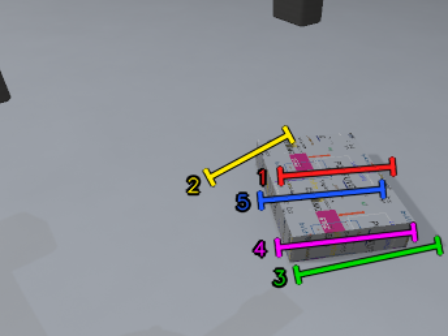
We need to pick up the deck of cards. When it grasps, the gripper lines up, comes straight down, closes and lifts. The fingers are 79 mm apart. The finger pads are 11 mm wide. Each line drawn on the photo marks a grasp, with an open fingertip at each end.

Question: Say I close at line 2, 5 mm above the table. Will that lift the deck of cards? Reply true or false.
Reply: false
